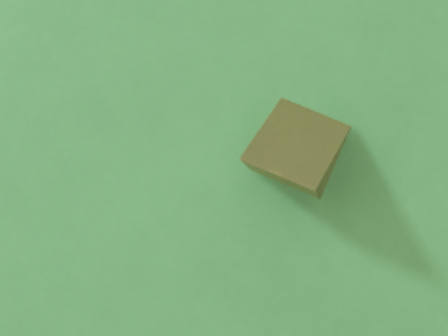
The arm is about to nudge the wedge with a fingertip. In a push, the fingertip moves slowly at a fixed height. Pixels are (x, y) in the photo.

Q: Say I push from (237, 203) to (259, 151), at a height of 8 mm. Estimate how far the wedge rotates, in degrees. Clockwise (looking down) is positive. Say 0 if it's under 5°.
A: 36
